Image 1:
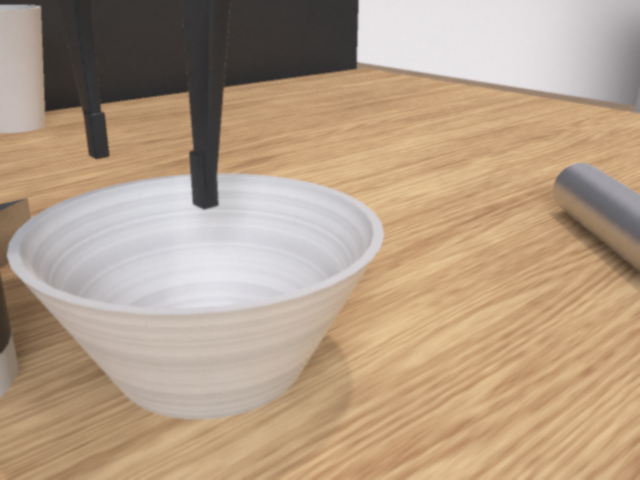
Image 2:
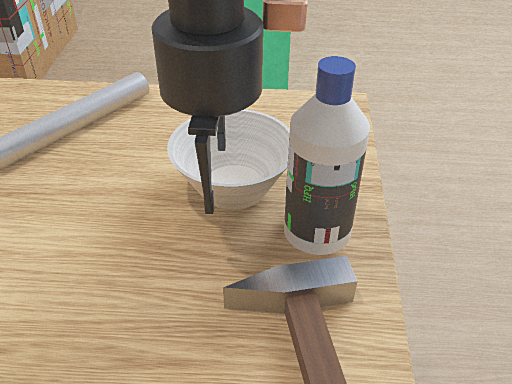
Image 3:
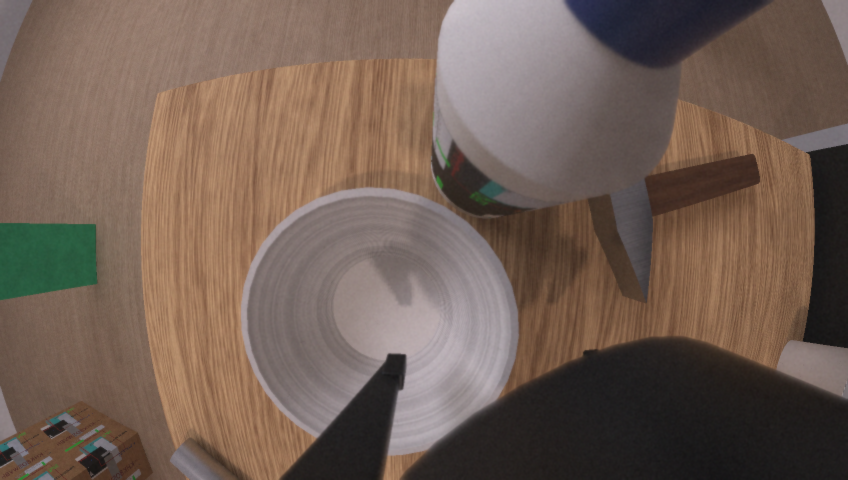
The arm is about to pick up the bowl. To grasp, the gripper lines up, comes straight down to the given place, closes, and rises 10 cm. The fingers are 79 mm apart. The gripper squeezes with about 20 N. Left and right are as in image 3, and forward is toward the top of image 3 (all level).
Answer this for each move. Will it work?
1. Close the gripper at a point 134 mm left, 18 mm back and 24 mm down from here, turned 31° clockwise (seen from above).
No
